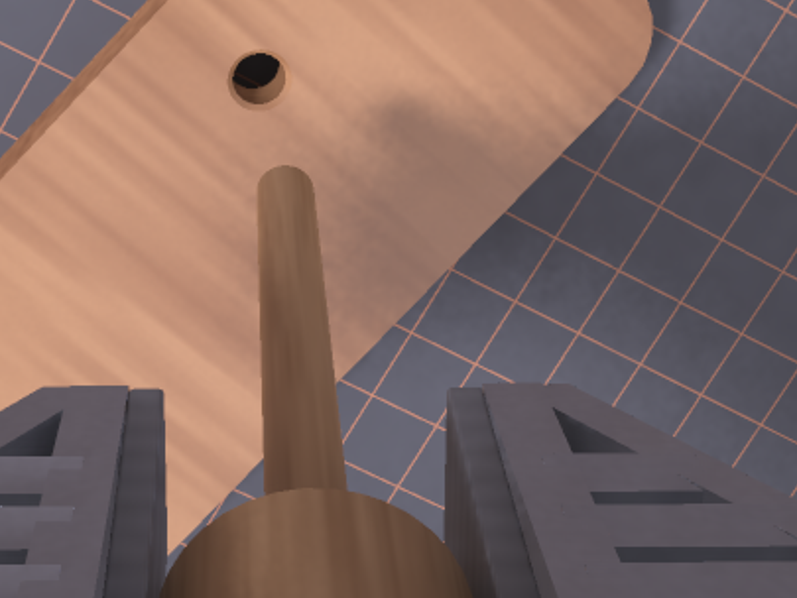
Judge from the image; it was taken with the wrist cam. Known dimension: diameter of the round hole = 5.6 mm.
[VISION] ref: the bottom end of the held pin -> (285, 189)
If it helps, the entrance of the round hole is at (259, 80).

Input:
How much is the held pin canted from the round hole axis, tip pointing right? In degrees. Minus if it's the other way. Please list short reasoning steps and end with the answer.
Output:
Tip at (285, 189)
50 mm back along its center line: (309, 538)
If it were straight, that would be at (407, 532)
The difference has a component of 94.7 px left
At about 17.7 px/mm, that's 94.7 / 17.7 = 5.4 mm
Its rear end leans asin(5.4 / 50) = 6° that way, so its tip points right
=> 6

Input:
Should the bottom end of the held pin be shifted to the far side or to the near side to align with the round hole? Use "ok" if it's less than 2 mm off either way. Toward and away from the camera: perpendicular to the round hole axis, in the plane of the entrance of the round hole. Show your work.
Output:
Tip at (285, 189), round hole at (259, 80)
Gap along the axis ≈ 30.0 mm
Pushed straight in, it lands at (244, 76)
Its miss has a component of 9.1 px to the near side
Scale that way ≈ 9.1 px/mm
Offset = 9.1 / 9.1 = 1.0 mm
=> ok

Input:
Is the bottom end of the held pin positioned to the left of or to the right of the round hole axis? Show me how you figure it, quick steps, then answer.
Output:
Tip at (285, 189), round hole at (259, 80)
Gap along the axis ≈ 30.0 mm
Pushed straight in, it lands at (244, 76)
Its miss has a component of 12.7 px left
Scale that way ≈ 9.64 px/mm
Offset = 12.7 / 9.64 = 1.3 mm
=> left
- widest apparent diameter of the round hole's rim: 54 px
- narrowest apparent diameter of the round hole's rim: 50 px
